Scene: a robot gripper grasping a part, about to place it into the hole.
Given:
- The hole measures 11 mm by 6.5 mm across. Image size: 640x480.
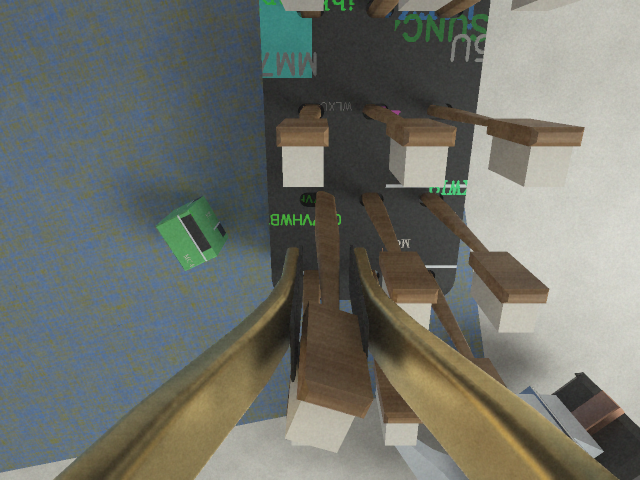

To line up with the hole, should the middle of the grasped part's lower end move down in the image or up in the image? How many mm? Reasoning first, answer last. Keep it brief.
Leading end at (325,194), hole at (311,199)
Gap along the axis ≈ 4.1 mm
Pushed straight in, it lands at (325,192)
Its miss has a component of 7.6 px up in the image
Scale that way ≈ 2.18 px/mm
Offset = 7.6 / 2.18 = 3.5 mm
Answer: 3.5 mm down
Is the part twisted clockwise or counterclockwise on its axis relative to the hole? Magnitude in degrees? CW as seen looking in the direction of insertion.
20° clockwise
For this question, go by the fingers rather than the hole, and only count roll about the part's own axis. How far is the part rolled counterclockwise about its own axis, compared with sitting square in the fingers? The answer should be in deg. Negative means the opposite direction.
-20
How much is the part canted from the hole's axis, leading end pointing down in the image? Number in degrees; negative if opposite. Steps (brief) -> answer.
Leading end at (325,194)
50 mm back along its center line: (327,232)
If it were straight, that would be at (327,232)
The difference has a component of 0.0 px up in the image
At about 2.92 px/mm, that's 0.0 / 2.92 = 0.0 mm
Its rear end leans asin(0.0 / 50) = 0° that way
Answer: 0
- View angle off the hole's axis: 15°
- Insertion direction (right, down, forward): [0.00, -0.35, 0.94]
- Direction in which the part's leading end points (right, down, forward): [0.00, -0.35, 0.94]
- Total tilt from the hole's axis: 0°
